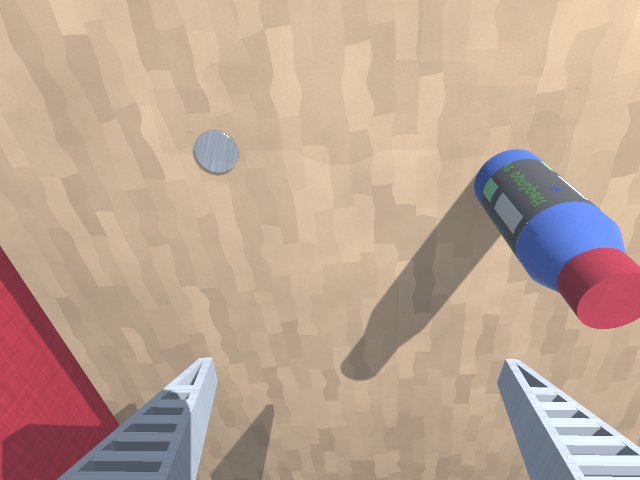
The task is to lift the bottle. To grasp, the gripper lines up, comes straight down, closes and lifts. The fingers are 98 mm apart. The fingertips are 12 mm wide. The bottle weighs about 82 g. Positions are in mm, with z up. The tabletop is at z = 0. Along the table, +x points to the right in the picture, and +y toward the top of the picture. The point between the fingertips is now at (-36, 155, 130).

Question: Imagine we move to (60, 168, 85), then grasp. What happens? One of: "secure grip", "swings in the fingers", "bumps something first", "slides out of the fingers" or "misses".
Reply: secure grip

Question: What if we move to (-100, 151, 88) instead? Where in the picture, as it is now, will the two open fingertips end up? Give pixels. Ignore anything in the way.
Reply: (92, 294) and (314, 295)

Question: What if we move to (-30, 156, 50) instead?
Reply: (261, 240) and (455, 240)

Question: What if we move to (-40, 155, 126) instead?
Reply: (207, 360) and (486, 362)

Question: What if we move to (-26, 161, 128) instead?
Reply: (243, 353) and (534, 354)

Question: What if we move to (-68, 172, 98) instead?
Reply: (144, 272) and (397, 272)

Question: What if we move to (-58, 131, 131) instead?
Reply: (165, 414) and (427, 416)

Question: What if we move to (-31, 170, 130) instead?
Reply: (223, 339) and (528, 340)

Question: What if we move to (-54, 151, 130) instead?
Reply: (165, 375) and (446, 376)
